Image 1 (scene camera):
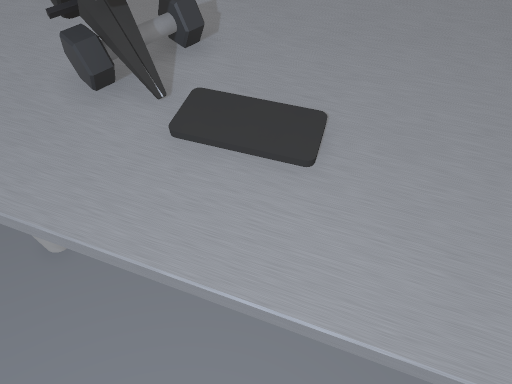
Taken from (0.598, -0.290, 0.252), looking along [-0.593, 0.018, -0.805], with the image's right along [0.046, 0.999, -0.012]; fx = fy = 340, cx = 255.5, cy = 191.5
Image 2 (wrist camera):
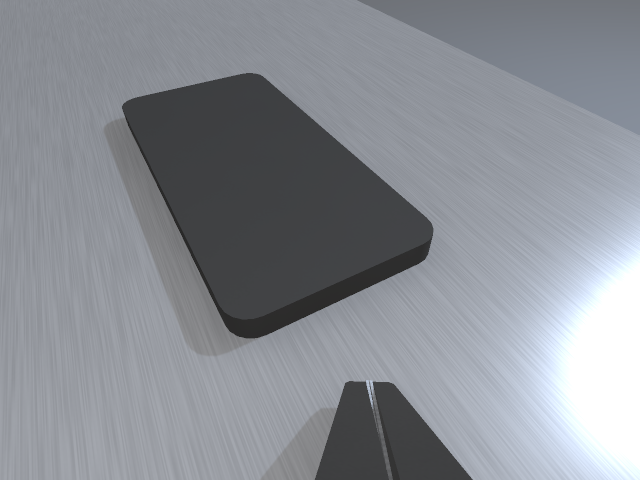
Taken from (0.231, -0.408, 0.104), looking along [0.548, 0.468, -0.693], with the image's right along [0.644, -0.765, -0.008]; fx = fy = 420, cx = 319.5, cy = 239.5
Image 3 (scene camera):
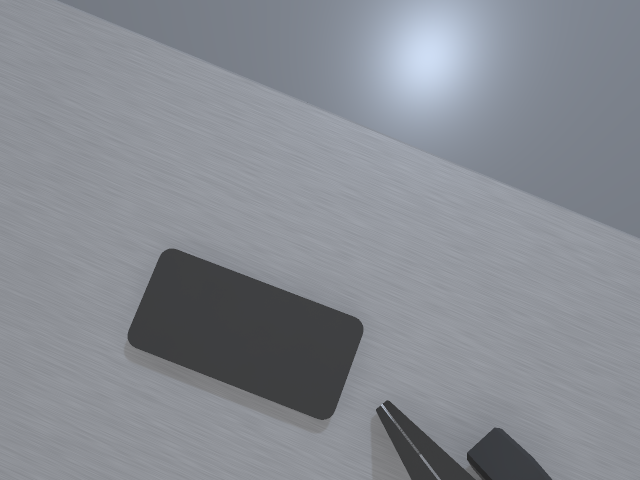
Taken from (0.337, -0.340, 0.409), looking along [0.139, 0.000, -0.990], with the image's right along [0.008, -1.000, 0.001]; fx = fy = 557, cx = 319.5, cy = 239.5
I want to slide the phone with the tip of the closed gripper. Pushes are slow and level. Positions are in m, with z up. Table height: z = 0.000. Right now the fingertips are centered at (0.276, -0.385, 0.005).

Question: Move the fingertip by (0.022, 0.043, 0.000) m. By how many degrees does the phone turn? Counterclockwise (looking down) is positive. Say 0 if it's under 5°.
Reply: 0

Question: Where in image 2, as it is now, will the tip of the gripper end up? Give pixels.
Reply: (300, 259)

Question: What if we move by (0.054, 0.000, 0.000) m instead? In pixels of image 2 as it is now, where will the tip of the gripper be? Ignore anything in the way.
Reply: (466, 265)

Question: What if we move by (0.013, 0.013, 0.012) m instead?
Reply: (361, 299)

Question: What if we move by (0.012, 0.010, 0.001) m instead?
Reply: (364, 333)
